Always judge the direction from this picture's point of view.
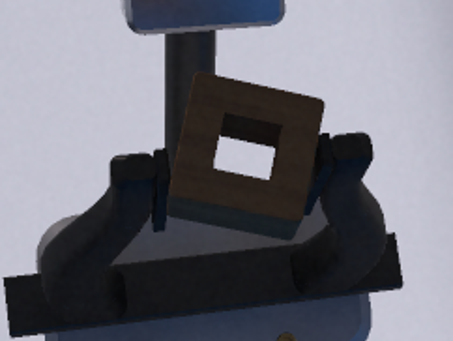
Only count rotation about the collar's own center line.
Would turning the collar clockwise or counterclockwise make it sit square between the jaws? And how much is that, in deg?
counterclockwise, 19°
